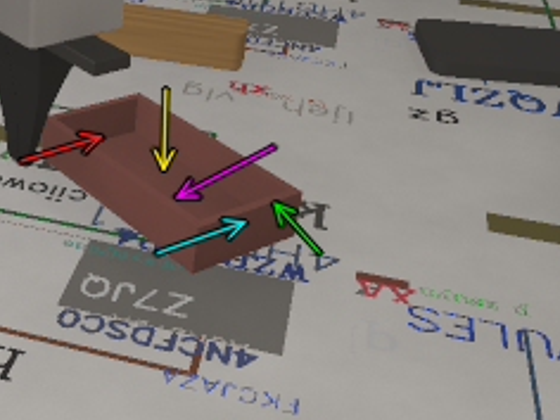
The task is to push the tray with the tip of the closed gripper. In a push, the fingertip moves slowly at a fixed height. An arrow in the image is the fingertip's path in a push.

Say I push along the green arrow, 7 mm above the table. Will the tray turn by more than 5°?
Yes.
